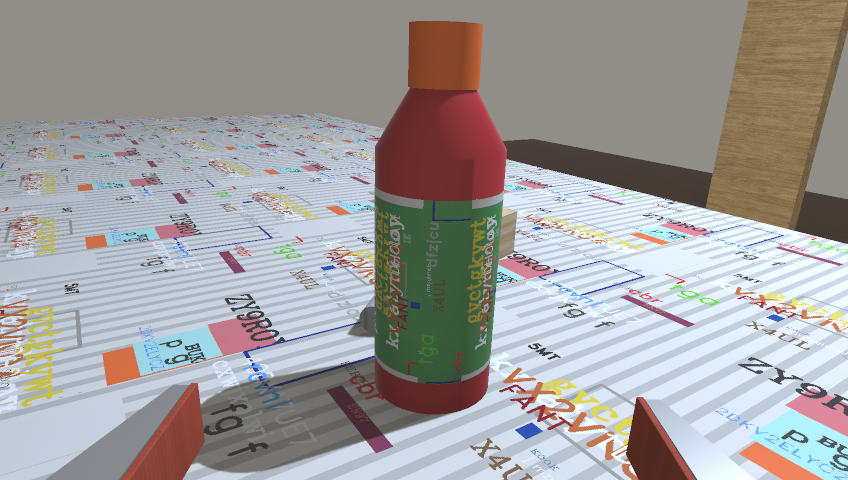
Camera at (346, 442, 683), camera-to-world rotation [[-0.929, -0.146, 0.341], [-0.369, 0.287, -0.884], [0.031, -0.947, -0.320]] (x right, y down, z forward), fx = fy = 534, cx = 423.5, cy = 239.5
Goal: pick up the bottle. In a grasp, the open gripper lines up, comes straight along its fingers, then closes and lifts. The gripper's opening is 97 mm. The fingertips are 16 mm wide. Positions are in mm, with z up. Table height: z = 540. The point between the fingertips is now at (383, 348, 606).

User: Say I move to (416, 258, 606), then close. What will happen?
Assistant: A finger catches its edge, and pushes it aside.

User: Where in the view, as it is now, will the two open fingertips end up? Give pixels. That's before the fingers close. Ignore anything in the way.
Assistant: (304, 261) and (549, 268)

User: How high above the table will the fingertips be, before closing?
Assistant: 66 mm
